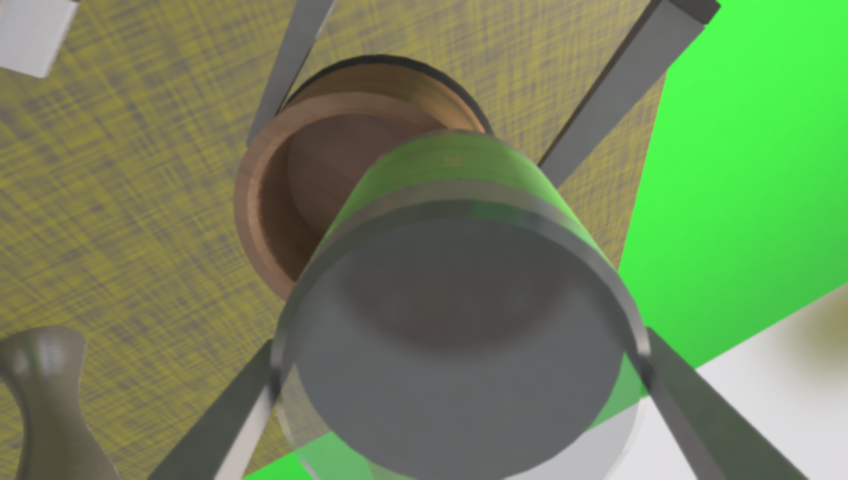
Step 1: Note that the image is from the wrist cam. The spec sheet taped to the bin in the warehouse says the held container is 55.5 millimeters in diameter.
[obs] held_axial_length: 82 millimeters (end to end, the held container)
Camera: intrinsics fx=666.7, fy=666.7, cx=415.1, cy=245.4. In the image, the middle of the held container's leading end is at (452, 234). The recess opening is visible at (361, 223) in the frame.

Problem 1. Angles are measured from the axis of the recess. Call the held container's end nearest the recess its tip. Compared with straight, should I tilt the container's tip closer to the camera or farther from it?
Closer to the camera.
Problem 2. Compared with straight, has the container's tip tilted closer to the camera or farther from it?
Farther from the camera.
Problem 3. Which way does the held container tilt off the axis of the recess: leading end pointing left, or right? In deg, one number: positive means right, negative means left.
-1
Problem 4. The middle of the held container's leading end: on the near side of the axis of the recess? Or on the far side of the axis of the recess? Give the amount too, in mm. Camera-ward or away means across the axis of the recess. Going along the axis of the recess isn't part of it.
Near side, 7 mm
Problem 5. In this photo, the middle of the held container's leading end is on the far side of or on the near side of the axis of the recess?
Near side
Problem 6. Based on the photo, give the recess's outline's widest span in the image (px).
221 px
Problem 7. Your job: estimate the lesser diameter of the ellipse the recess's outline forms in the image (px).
195 px
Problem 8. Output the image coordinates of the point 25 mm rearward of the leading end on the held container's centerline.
(453, 265)
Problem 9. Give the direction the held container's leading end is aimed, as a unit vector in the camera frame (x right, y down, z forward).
[0.04, -0.29, 0.96]
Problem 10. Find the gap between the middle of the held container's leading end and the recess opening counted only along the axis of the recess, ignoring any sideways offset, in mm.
5 mm
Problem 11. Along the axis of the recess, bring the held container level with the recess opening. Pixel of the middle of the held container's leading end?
(453, 226)
